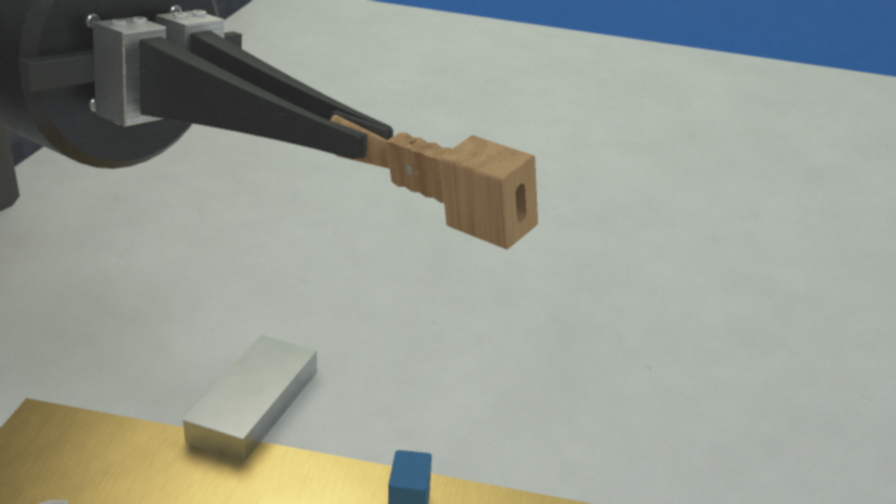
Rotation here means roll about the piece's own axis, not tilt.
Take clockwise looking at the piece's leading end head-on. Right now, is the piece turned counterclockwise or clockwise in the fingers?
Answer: Counterclockwise

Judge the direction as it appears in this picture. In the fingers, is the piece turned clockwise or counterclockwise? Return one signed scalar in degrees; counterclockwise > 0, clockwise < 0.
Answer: 16

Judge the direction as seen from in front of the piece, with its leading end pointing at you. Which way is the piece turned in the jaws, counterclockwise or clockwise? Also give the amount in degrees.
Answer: 16 degrees counterclockwise

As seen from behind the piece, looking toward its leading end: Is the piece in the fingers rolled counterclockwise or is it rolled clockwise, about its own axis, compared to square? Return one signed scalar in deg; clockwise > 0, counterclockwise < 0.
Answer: 16
